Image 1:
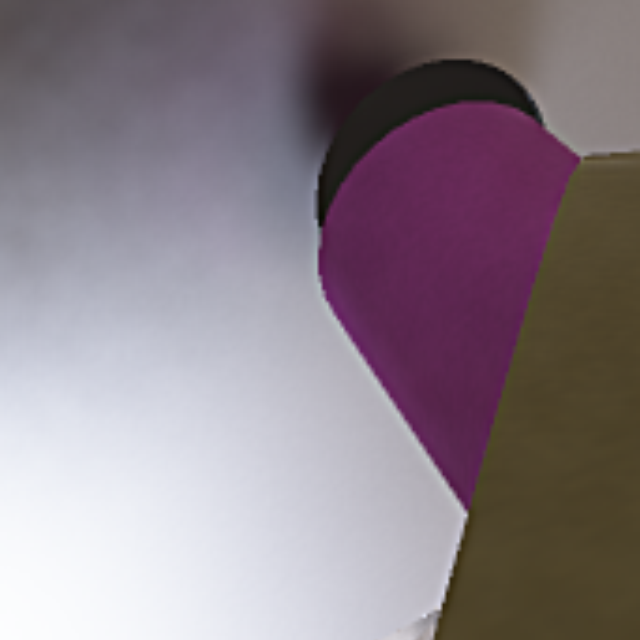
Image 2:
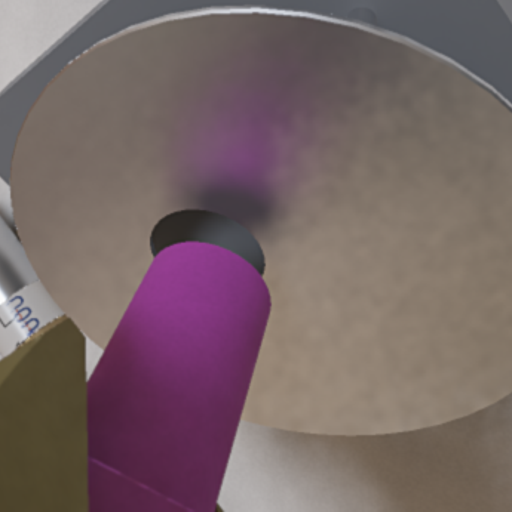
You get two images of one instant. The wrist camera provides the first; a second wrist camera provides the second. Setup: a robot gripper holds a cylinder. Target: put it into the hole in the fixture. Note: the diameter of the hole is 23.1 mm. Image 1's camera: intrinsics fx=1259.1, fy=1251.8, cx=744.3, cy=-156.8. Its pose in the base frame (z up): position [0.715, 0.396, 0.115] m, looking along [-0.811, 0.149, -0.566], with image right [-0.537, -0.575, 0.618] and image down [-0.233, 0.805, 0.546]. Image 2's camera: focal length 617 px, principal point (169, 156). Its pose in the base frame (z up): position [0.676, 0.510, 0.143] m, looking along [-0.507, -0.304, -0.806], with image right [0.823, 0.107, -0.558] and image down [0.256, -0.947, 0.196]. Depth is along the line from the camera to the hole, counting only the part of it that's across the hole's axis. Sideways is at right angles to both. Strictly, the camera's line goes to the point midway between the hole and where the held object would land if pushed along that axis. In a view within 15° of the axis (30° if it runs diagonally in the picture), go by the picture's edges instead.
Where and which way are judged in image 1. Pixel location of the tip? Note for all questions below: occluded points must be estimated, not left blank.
(449, 225)
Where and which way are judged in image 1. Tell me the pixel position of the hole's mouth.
(438, 176)
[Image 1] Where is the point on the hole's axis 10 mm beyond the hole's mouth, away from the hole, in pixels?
(483, 216)
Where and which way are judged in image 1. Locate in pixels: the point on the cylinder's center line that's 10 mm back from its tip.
(500, 281)
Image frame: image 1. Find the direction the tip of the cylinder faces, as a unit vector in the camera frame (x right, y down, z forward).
[-0.59, -0.22, 0.78]
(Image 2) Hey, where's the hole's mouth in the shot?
(206, 255)
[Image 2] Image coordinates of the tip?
(207, 292)
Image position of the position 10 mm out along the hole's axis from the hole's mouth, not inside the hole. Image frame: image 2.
(192, 293)
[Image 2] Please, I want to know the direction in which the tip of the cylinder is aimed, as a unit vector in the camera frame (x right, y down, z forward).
[0.33, -0.51, 0.79]
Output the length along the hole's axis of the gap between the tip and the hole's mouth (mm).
10.2
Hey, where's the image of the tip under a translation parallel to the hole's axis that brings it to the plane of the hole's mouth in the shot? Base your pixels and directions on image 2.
(221, 253)
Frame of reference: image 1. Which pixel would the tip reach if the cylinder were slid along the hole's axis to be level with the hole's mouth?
(405, 184)
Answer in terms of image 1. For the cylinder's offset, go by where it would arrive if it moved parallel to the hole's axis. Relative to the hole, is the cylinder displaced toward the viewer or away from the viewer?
Toward the viewer
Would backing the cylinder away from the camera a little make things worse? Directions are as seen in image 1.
No
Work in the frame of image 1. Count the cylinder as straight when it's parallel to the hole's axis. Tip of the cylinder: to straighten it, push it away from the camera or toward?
Away
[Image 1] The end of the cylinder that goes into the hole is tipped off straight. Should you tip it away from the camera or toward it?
away
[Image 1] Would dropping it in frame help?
No
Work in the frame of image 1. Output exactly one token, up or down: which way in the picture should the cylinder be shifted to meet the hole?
up
